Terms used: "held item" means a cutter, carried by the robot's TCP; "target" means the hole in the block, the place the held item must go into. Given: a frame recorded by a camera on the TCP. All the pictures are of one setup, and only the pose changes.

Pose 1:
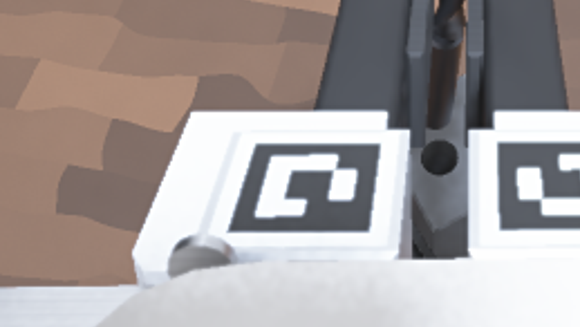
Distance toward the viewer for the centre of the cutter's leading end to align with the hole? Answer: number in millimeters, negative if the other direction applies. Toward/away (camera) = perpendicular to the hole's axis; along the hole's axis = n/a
-1

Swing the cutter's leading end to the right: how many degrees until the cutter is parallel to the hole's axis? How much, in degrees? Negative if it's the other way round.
2

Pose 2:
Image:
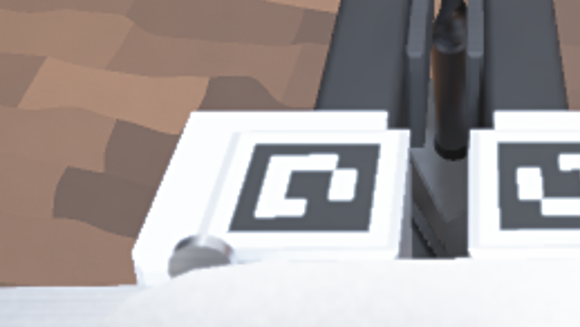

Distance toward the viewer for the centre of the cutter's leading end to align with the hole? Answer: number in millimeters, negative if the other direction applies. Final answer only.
0

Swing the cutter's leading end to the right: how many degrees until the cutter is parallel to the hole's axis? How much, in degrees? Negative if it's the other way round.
0
